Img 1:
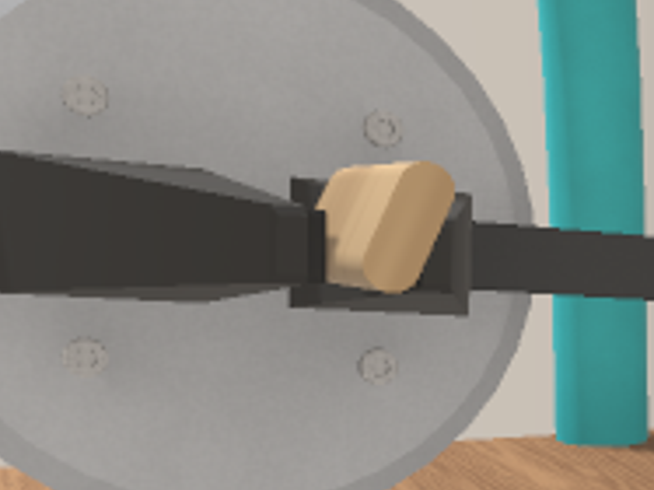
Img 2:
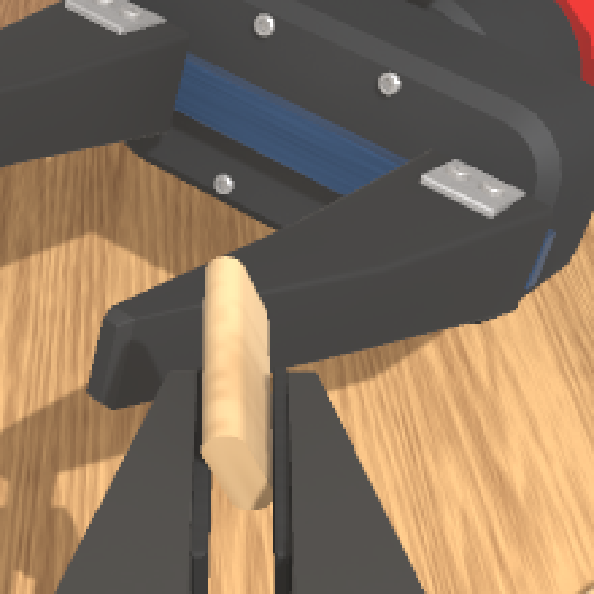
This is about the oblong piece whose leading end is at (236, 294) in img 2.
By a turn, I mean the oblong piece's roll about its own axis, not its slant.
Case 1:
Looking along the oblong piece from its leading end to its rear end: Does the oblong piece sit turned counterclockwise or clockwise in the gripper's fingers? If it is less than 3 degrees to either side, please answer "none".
clockwise
